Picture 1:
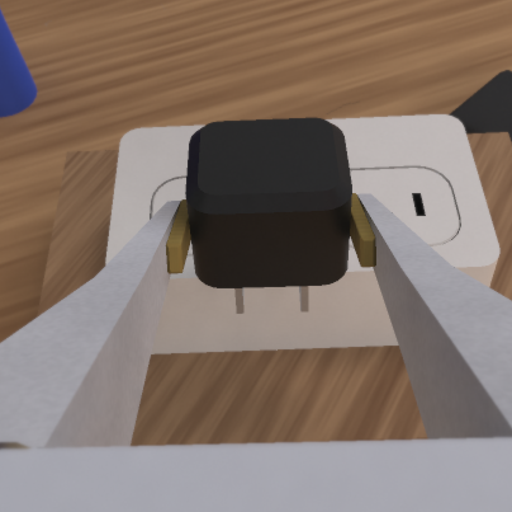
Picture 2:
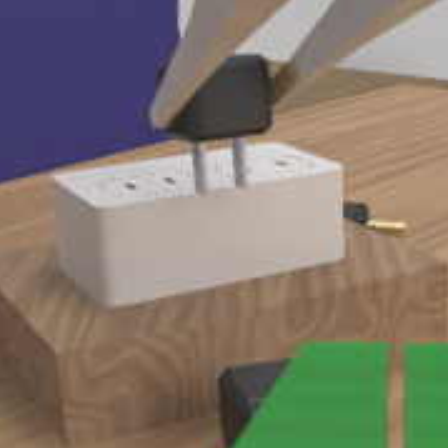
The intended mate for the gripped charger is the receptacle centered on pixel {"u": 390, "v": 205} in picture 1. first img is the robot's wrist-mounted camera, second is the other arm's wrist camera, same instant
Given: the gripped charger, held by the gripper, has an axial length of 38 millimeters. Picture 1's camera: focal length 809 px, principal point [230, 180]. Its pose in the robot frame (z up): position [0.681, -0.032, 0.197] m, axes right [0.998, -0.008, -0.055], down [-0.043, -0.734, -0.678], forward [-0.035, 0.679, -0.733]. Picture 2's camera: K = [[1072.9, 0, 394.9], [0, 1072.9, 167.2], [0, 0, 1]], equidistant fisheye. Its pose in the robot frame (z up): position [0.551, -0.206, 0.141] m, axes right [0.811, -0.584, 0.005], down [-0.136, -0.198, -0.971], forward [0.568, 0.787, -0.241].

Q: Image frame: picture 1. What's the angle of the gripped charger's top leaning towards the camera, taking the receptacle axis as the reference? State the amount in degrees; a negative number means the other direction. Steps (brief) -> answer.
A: If it were straight, the gripped charger would be seen about 34° from end-on
It's seen about 40° from end-on
Its top leans 40 - 34 = 6° further from the camera, so its leading end points nearer to the camera
Final answer: -6
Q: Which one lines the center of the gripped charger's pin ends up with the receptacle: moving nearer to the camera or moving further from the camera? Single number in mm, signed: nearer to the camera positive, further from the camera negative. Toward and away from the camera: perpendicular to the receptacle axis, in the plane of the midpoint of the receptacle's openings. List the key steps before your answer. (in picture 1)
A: Picture 1: leading end at [272, 301], receptacle at [390, 205]
Picture 2: leading end at [222, 190], receptacle at [263, 165]
Let g be the gap along the axis, d the offset away from picture 1's camera, and s the offset to the right in picture 1
s ≈ -23.5 mm
In picture 1 it looks -22.3 mm out along the axis: 0.66 g + 0.75 d + 0.07 s = -22.3
In picture 2 it looks -6.8 mm out along the axis: 0.97 g + 0.22 d + 0.08 s = -6.8
Solving: g = 1.5 mm, d = -28.8 mm
Final answer: -28.8
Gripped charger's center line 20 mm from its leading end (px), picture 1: [269, 231]
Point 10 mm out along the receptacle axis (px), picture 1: [394, 174]
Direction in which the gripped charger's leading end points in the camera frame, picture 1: [0.06, 0.75, 0.66]
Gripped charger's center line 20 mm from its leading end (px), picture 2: [216, 121]
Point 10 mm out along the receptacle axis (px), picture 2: [262, 135]
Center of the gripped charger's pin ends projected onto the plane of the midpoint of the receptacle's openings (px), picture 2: [222, 196]
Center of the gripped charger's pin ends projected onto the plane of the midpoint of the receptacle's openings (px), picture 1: [272, 306]
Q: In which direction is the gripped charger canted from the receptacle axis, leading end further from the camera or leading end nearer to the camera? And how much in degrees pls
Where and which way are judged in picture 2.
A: Nearer, 5 degrees
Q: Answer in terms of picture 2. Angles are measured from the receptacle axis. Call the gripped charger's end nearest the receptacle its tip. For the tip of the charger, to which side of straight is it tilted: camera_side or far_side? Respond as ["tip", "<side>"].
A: ["tip", "camera_side"]
